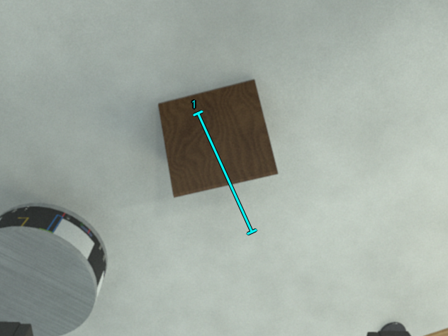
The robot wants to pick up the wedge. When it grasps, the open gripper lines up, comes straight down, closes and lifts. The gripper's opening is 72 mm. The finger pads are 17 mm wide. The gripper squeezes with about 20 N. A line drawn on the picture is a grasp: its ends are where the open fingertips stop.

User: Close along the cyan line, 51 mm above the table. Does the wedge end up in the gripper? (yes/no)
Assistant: no
